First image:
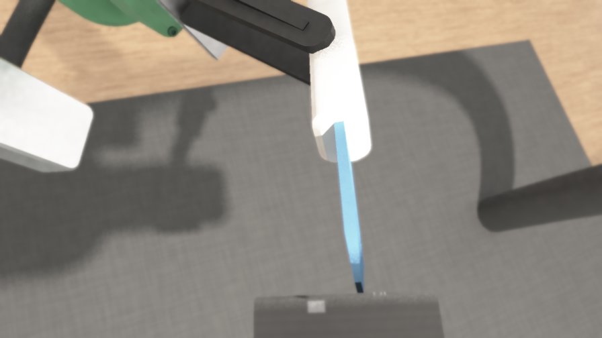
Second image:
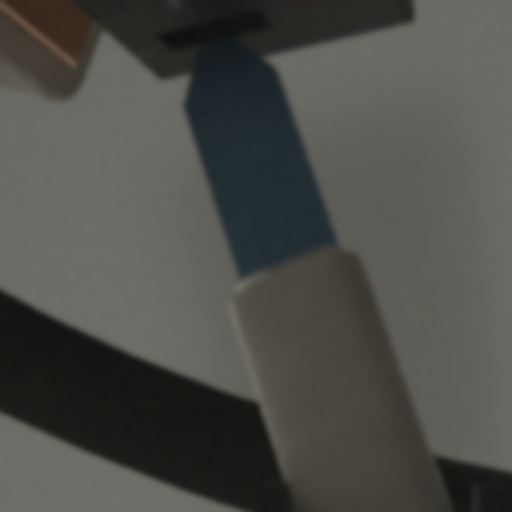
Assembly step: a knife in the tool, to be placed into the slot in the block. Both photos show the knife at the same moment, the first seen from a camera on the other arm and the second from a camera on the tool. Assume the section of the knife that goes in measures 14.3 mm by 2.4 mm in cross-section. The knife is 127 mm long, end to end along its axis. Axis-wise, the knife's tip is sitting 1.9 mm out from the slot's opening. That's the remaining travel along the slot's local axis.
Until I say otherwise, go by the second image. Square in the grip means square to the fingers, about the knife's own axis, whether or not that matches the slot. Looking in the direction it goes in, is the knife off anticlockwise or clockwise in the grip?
anticlockwise
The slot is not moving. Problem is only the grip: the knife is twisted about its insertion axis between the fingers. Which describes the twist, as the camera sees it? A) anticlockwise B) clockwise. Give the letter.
A
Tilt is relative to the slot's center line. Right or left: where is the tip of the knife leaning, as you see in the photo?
left
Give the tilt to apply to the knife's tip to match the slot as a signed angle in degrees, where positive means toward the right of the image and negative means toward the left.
+16°
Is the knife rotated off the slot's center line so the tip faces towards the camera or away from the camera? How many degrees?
8 deg away
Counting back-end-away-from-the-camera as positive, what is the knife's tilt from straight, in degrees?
-8 degrees
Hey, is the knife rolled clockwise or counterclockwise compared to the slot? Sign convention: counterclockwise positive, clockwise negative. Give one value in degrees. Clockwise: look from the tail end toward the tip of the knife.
-11
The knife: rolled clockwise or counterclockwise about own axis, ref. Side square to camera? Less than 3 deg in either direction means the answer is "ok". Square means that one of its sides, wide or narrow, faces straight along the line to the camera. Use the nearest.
counterclockwise
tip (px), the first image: (359, 288)
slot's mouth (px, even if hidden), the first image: (359, 299)
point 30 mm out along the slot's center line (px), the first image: (345, 151)
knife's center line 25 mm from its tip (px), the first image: (347, 182)
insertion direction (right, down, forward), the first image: [0.04, 0.92, -0.38]
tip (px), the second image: (215, 44)
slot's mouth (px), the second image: (214, 31)
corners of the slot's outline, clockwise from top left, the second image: (154, 34), (259, 8), (275, 27), (172, 51)
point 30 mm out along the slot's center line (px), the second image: (214, 230)
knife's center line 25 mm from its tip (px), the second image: (266, 193)
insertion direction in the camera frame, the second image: [-0.02, -0.99, 0.15]
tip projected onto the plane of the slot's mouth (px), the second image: (215, 31)
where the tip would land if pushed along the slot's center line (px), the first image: (360, 299)
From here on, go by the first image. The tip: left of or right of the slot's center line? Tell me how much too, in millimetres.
0 mm
